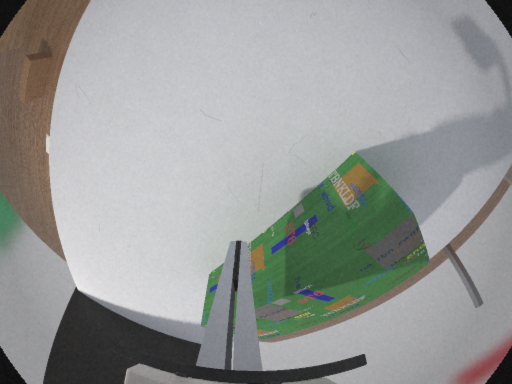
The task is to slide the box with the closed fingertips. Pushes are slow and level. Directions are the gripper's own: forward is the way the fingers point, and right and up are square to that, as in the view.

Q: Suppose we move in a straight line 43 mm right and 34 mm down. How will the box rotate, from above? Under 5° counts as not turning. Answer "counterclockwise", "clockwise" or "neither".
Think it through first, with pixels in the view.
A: The push goes from (239, 247) to (296, 273).
In the view, it goes mostly right.
The center of mass is at (302, 278).
The push's line passes through the center of mass.
Pushing right, through the center of mass, slides it with almost no turn.
Answer: neither
